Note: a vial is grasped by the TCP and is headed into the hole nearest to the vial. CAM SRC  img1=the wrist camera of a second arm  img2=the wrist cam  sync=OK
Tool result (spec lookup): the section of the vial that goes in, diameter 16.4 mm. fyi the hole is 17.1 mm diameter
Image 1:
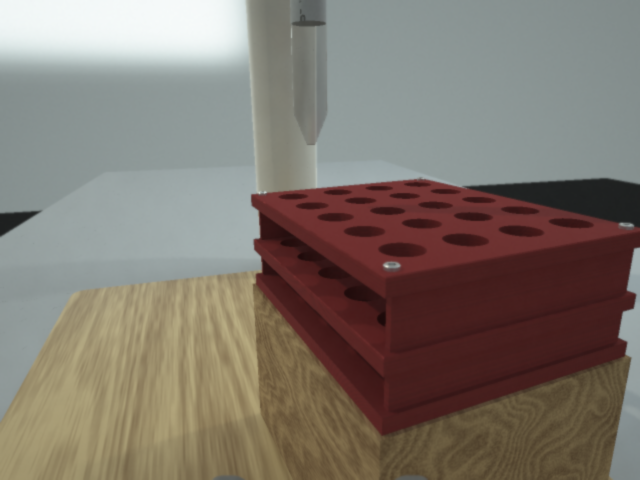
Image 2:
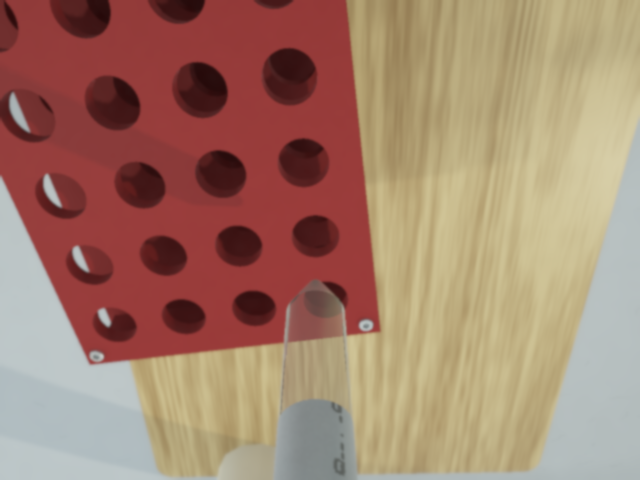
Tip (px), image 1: (311, 144)
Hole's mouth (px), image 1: (312, 205)
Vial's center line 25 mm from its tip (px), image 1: (310, 91)
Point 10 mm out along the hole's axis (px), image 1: (311, 186)
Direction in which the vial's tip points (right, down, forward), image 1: [0.01, 0.96, 0.28]
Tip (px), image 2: (315, 285)
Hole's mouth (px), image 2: (315, 236)
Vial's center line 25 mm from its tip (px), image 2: (315, 337)
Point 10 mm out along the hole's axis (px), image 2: (315, 250)
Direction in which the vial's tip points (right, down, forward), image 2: [0.00, -0.50, 0.86]
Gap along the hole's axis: 30.6 mm
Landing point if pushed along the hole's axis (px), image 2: (315, 236)
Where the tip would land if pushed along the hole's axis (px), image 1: (312, 205)
